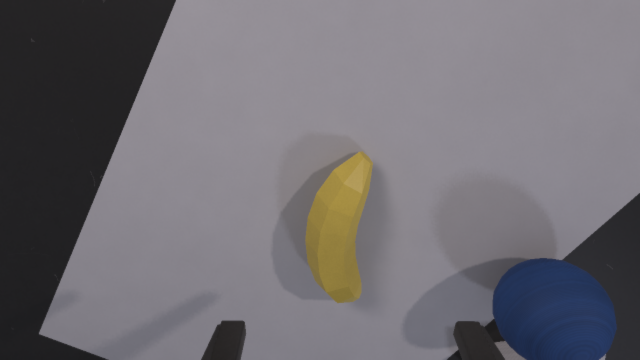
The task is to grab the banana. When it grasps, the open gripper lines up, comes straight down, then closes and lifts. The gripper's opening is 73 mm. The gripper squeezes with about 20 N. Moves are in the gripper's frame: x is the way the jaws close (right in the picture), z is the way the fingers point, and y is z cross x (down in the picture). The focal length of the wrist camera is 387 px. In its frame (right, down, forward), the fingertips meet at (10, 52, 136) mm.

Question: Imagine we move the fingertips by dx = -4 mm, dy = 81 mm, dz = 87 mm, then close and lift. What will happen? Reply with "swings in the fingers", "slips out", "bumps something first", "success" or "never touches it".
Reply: never touches it
